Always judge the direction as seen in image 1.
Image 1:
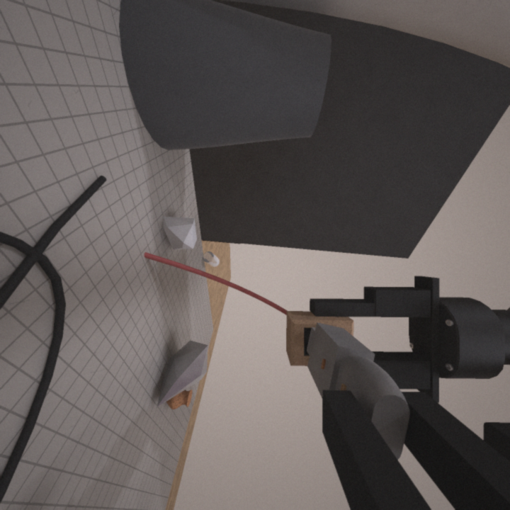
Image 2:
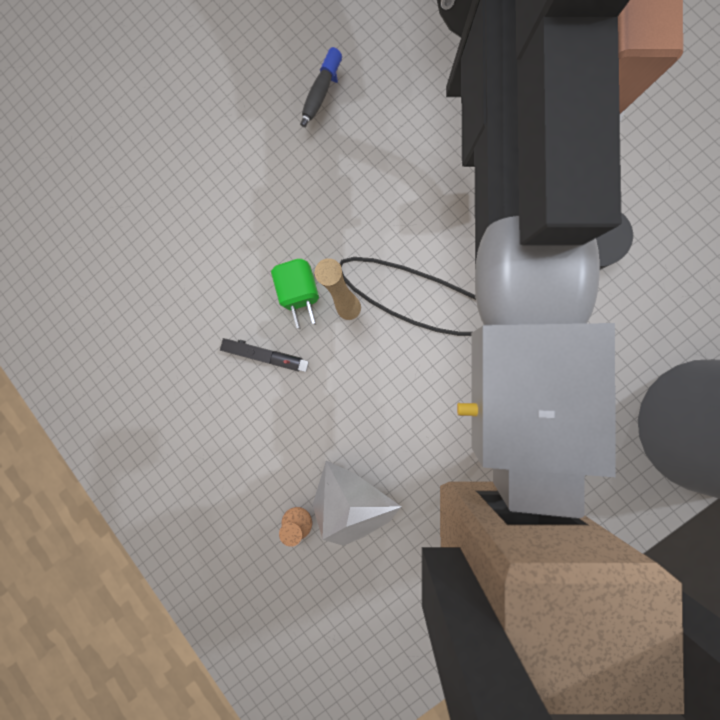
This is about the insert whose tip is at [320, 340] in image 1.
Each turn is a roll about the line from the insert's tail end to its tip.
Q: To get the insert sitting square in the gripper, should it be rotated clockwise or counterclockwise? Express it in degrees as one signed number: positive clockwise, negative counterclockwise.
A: -11.8
